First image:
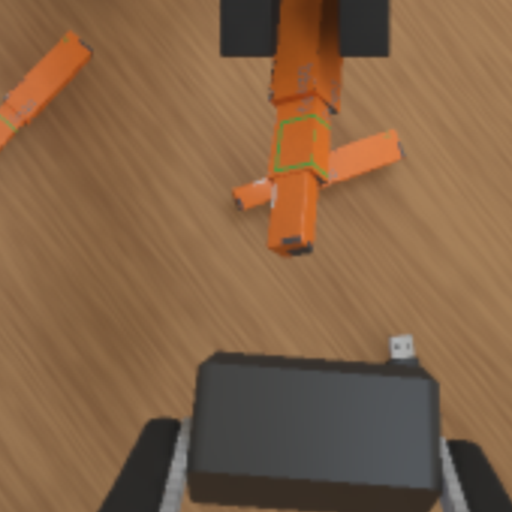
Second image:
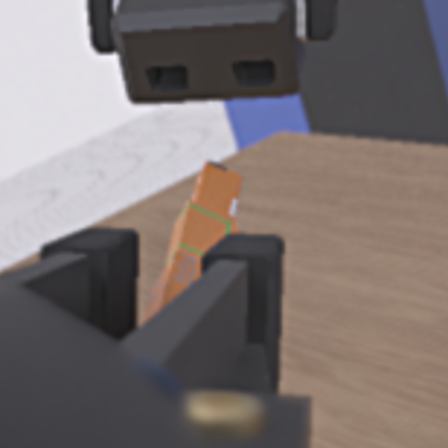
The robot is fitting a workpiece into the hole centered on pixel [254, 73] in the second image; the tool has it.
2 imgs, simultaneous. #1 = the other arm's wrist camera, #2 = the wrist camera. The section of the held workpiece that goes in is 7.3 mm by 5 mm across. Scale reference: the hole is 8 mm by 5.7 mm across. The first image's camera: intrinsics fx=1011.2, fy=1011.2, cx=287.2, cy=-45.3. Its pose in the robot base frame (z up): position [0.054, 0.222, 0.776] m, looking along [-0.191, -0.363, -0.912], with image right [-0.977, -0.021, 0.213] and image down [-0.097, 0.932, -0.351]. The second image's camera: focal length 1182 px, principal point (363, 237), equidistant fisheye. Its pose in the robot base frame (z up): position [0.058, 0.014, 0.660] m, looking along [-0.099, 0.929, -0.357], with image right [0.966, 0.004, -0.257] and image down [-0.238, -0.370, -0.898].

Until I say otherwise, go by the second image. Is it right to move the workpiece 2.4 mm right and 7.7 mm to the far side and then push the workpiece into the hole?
Not yet. That move goes the wrong way. Roll the workpiece 34 degrees counterclockwise, as seen from its tail end. Move the workpiece 2.4 mm right and 7.7 mm to the near side. Then slide it straight in.
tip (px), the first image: (291, 250)
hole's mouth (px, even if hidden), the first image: (253, 377)
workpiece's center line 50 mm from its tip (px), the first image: (312, 10)
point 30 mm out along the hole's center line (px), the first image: (268, 192)
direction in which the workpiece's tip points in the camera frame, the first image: [-0.09, 0.77, -0.63]
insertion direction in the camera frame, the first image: [-0.06, 0.77, -0.63]
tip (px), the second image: (219, 176)
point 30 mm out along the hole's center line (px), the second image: (235, 169)
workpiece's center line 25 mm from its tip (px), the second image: (195, 271)
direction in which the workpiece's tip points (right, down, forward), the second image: [0.06, -0.64, 0.77]
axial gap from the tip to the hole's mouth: 22.9 mm
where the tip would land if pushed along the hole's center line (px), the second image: (234, 104)
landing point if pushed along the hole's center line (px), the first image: (282, 392)
